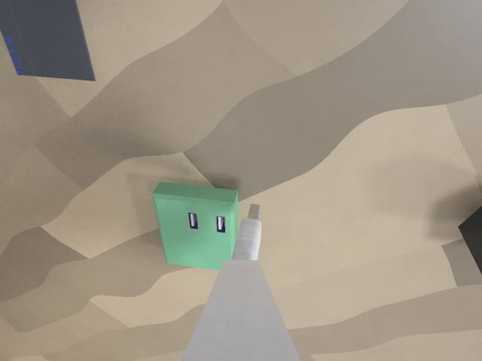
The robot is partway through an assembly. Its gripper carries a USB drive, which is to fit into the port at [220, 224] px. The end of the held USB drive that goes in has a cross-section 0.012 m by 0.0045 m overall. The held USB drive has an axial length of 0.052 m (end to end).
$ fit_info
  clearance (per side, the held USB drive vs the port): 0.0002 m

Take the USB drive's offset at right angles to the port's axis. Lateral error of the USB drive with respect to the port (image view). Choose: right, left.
Right
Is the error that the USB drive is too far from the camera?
No
